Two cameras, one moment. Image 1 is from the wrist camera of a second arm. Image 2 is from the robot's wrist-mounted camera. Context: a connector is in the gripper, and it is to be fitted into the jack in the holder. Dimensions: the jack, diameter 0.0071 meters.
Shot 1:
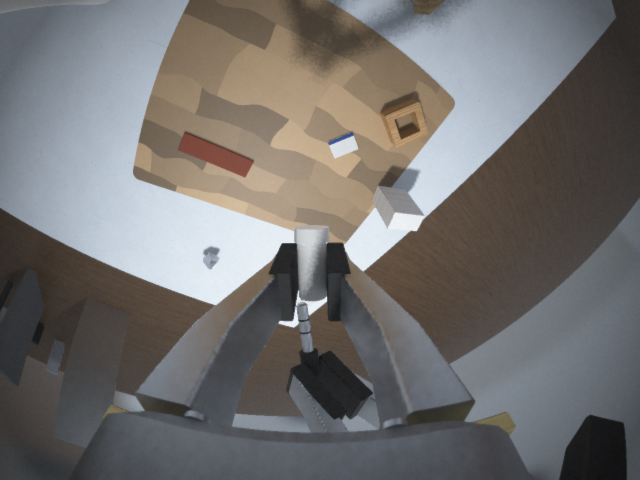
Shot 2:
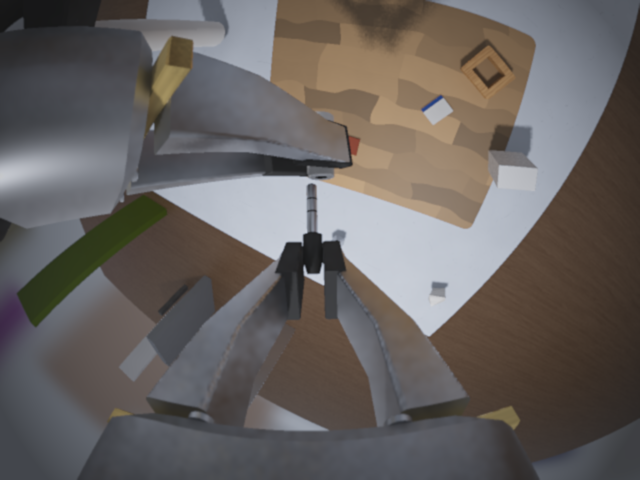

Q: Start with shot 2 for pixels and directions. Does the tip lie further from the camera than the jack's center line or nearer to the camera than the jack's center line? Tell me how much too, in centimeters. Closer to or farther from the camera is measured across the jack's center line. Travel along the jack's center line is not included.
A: Further, 0.3 cm
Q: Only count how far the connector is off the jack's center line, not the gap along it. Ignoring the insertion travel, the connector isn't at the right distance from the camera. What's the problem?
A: It's too far from the camera.
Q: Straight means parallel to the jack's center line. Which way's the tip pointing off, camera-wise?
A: Away from the camera.
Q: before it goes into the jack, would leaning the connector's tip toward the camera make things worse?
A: no
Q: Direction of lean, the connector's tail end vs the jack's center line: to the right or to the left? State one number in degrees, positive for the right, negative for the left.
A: -1
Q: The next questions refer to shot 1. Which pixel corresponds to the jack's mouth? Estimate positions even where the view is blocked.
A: [312, 296]
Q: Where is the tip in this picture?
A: [301, 303]
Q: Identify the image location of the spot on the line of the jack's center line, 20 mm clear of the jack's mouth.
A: [313, 327]
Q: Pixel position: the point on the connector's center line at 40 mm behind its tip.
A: [310, 366]
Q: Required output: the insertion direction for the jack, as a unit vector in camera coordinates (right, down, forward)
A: [-0.01, -0.98, -0.19]
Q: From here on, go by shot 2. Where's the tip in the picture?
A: [311, 184]
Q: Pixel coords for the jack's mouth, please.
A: [321, 177]
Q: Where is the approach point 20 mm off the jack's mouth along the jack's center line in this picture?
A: [322, 211]
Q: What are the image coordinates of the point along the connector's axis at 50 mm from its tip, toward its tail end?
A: [313, 270]
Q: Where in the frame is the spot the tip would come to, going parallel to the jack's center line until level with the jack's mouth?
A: [311, 179]
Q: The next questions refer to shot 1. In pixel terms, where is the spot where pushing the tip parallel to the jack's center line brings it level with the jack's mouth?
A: [301, 297]
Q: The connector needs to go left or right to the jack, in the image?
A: Right
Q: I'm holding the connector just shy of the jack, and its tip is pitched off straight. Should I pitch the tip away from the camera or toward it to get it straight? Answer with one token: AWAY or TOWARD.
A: TOWARD
